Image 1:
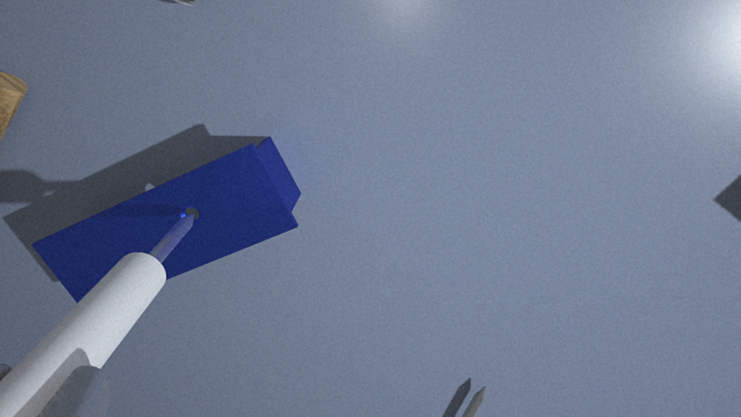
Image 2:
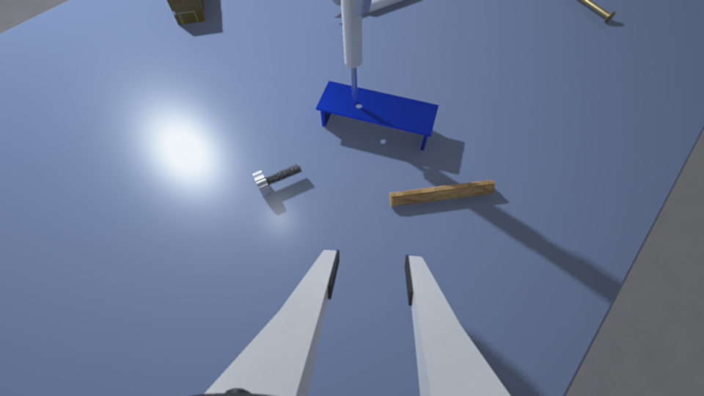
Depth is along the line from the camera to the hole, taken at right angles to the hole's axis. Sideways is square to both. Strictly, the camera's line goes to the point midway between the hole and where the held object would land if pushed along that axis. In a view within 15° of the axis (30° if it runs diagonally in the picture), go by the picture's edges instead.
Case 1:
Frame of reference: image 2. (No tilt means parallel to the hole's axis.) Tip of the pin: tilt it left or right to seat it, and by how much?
Left by 2°

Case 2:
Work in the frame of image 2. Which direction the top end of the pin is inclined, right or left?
It is inclined to the left.

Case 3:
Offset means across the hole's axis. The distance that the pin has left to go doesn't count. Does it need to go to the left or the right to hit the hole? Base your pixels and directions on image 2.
right

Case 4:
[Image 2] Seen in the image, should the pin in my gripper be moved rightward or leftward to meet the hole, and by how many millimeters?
Rightward, 3.0 mm
